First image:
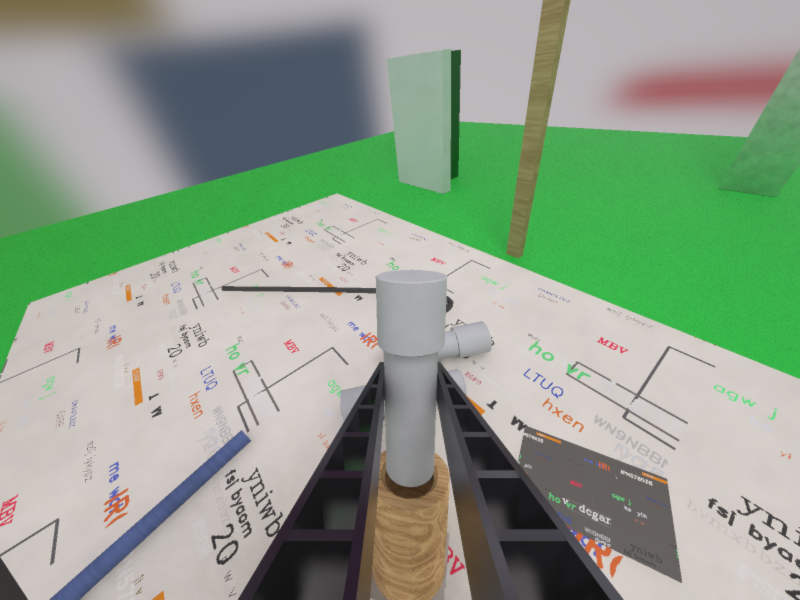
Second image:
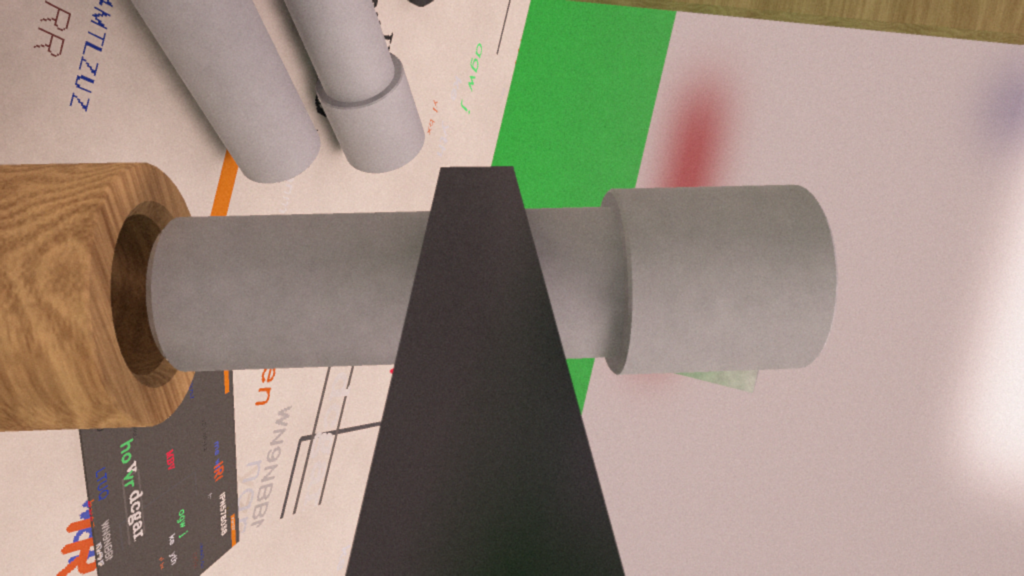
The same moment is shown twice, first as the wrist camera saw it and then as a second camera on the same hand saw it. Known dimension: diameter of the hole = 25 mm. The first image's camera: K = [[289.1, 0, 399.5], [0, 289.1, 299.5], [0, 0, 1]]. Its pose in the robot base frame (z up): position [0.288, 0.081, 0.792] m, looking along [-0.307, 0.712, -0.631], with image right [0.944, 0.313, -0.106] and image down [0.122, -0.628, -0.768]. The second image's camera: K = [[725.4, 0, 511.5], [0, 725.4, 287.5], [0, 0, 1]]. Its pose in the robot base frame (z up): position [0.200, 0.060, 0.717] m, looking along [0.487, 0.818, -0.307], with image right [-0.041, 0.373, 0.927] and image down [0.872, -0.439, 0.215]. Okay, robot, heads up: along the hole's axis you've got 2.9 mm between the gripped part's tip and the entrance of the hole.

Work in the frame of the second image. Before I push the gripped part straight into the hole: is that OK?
Yes. It's lined up and straight, so guide it straight in.
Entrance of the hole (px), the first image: (409, 472)
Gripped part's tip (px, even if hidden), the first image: (410, 468)
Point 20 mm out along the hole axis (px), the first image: (409, 439)
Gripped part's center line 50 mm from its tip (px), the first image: (410, 379)
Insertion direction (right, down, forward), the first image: [0.00, 0.97, 0.26]
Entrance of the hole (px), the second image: (157, 294)
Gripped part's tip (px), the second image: (177, 294)
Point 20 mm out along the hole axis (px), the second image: (287, 290)
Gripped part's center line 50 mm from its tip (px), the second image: (495, 285)
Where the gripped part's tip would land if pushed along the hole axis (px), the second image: (158, 295)
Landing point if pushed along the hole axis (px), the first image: (410, 472)
